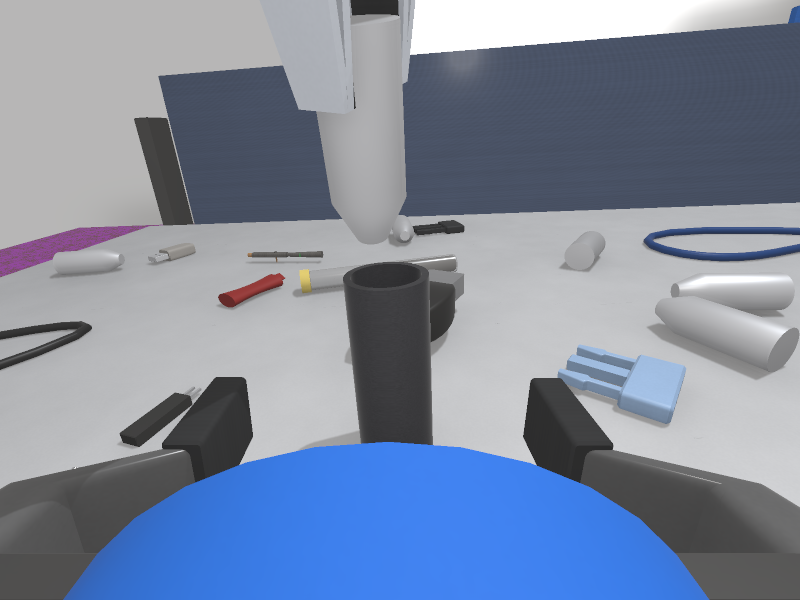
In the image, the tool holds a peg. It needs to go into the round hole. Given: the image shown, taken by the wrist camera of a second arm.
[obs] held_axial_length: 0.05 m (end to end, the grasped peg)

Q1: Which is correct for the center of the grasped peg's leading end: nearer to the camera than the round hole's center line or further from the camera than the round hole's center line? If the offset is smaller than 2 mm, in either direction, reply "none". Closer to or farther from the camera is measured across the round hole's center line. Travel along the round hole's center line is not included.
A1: further
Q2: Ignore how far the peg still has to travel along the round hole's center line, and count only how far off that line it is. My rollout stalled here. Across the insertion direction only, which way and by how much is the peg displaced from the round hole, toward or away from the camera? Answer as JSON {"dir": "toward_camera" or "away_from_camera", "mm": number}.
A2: {"dir": "away_from_camera", "mm": 3.3}
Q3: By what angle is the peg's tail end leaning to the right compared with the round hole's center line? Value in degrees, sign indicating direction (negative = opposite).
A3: -0.9
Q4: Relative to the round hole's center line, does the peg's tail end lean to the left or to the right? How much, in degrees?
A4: left, 0.9°
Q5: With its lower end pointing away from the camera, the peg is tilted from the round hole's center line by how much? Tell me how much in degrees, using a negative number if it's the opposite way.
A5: 17.2
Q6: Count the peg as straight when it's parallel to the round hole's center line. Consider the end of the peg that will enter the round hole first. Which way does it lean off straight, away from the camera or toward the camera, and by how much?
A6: Away from the camera, 17.2°
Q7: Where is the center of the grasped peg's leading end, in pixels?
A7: [372, 235]
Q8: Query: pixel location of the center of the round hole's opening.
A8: [385, 274]
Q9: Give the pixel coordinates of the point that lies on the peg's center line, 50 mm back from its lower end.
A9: [351, 20]
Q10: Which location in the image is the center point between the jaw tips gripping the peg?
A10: [357, 94]
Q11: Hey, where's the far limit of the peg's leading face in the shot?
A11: [372, 228]
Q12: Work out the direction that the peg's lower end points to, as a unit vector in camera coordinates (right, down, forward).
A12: [0.06, 0.77, 0.64]
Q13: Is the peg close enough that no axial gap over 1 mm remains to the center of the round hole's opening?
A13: no
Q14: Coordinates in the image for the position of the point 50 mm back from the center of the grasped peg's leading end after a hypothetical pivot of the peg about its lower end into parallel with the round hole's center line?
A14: [356, 25]
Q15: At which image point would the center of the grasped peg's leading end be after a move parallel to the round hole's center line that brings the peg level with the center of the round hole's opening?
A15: [375, 271]
